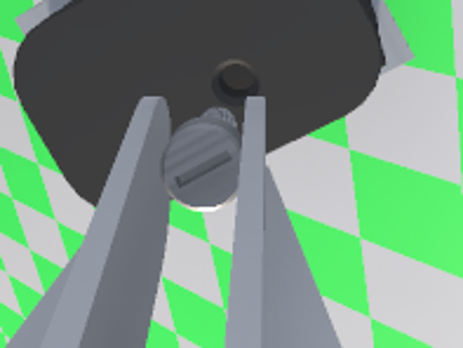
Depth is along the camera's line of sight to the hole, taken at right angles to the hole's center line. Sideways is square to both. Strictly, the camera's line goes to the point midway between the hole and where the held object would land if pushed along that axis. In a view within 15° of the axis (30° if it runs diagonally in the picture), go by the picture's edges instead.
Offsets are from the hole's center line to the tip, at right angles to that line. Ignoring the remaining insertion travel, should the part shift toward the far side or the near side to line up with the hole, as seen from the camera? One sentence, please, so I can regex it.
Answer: It should shift toward the near side.
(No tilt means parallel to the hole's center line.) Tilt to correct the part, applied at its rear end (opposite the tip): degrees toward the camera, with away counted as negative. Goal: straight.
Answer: -11°
